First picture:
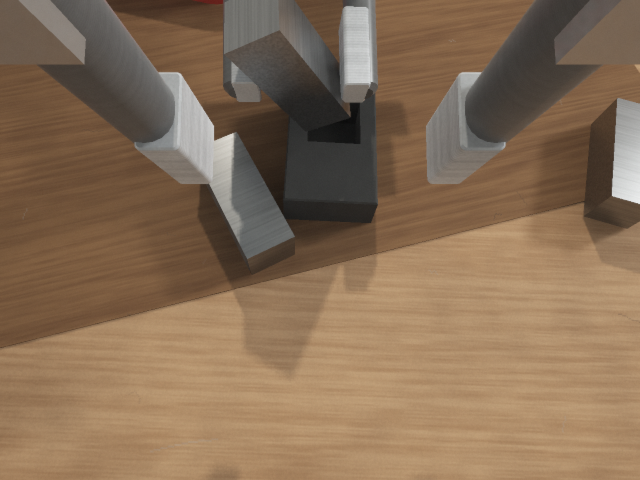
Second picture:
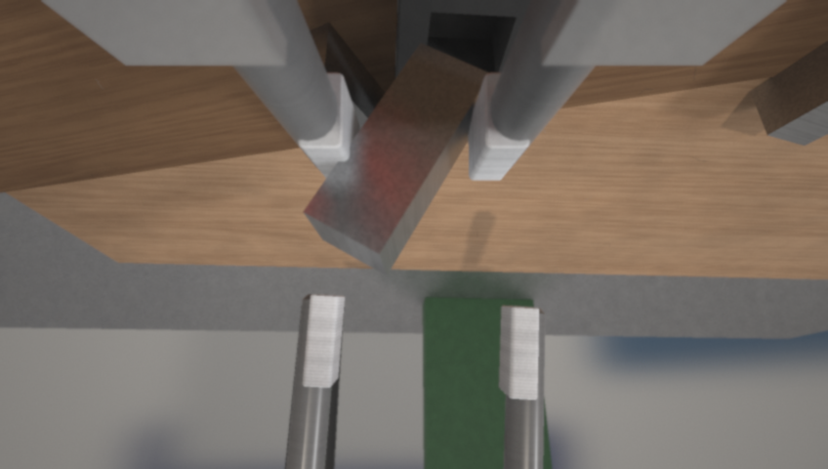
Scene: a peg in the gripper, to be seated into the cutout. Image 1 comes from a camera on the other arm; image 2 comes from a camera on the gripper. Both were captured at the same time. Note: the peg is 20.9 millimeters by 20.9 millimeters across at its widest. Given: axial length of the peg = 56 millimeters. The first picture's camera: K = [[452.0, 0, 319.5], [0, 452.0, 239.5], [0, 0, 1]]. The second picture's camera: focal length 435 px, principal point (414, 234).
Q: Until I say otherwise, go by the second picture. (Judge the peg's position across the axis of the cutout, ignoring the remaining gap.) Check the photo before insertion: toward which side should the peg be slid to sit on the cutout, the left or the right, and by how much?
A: The right, 4.5 mm
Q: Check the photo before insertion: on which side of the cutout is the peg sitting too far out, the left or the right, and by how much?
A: The left, 4.5 mm
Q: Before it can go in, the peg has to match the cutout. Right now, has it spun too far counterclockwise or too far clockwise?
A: counterclockwise
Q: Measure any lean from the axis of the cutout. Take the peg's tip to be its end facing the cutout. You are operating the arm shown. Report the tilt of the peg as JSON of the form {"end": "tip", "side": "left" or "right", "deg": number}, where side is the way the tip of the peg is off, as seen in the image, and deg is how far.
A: {"end": "tip", "side": "right", "deg": 30.2}
